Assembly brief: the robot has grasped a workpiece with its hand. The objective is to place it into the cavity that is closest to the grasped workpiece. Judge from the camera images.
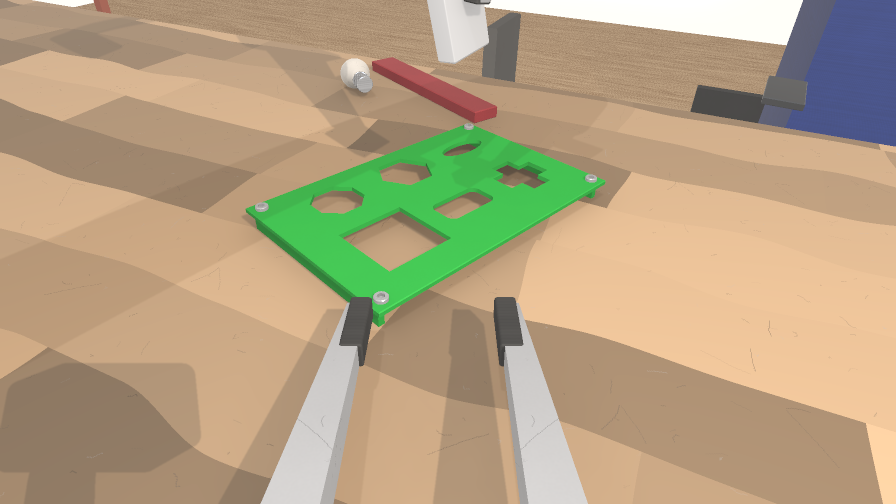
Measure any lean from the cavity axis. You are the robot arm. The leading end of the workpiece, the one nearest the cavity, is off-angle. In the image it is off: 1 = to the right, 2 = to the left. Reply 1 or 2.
1

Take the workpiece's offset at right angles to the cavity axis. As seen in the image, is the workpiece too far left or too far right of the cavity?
Too far left

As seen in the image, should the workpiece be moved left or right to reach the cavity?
Right

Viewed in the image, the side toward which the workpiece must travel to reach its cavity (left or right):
Right

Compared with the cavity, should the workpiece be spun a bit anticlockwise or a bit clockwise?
clockwise

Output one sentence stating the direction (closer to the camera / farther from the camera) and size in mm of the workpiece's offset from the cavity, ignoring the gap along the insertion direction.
The workpiece is 3.9 mm closer to the camera.

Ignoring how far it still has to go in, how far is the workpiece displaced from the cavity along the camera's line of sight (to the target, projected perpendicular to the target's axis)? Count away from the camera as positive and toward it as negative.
-3.9 mm
